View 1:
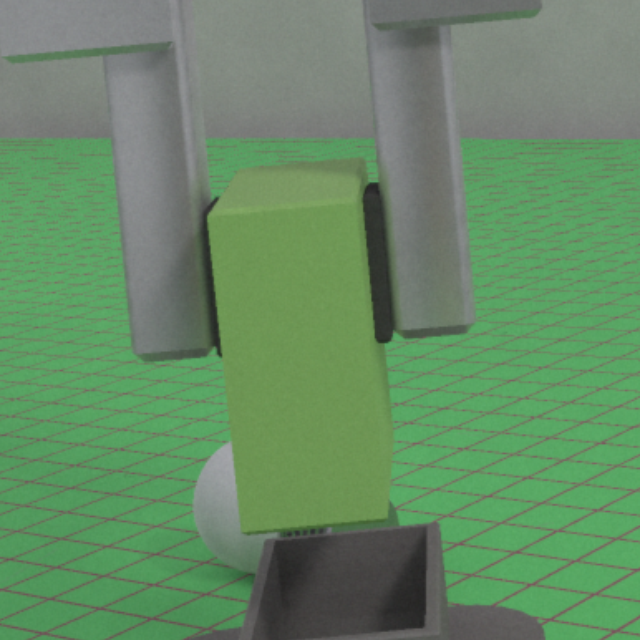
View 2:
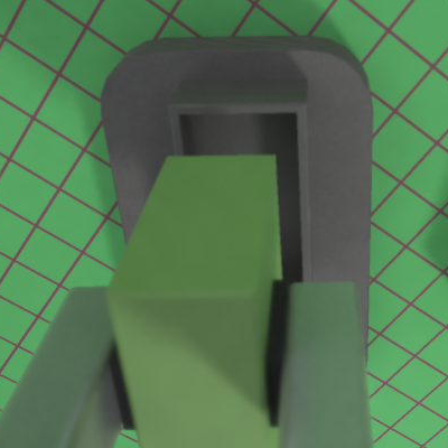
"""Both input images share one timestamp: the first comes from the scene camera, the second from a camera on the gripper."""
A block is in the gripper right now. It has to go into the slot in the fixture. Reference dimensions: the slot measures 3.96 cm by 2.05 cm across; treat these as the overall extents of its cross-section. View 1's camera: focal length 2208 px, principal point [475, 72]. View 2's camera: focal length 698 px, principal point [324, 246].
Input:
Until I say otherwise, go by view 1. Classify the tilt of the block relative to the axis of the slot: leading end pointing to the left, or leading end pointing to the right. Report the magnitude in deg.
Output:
0.0°
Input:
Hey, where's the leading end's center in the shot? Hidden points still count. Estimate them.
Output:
[323, 486]
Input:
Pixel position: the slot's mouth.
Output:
[344, 581]
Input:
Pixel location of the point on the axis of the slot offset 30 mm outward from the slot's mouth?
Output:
[320, 346]
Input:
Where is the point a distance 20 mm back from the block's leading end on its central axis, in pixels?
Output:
[306, 328]
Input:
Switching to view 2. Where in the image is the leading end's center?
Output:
[231, 250]
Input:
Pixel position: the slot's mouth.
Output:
[246, 214]
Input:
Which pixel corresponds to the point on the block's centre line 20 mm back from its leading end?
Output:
[216, 322]
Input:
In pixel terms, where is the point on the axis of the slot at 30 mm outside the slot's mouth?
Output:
[227, 309]
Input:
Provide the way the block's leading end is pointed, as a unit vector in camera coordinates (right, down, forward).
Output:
[-0.01, -0.52, 0.85]
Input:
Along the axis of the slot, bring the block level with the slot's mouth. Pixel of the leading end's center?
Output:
[238, 216]
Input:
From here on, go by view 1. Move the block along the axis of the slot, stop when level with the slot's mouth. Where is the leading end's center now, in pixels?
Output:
[333, 583]
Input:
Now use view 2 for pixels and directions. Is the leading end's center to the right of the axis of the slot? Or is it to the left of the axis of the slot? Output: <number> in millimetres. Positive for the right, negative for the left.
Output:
-1
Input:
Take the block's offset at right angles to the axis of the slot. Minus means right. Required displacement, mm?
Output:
-1 mm
